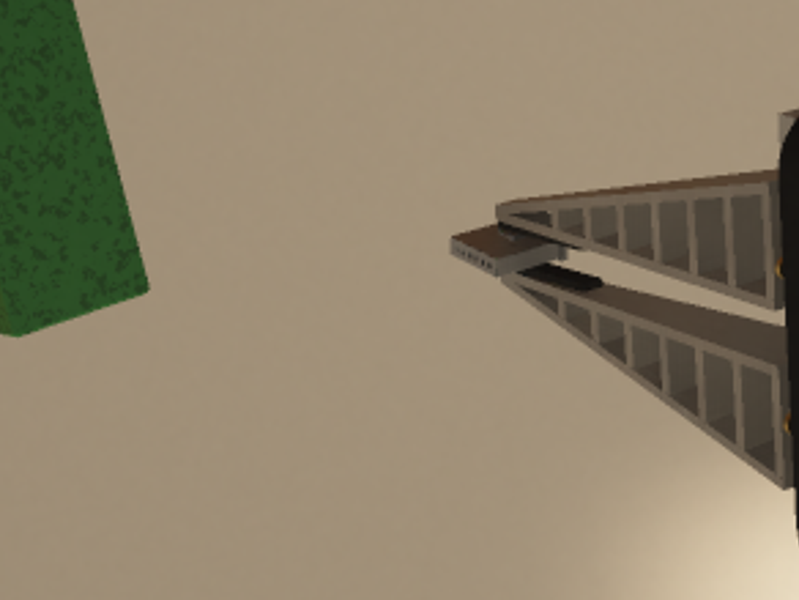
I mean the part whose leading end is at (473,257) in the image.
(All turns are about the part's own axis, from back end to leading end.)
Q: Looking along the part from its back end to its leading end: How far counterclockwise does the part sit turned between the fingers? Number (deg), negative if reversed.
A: 8
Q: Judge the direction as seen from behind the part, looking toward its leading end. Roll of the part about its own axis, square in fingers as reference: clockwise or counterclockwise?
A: Counterclockwise
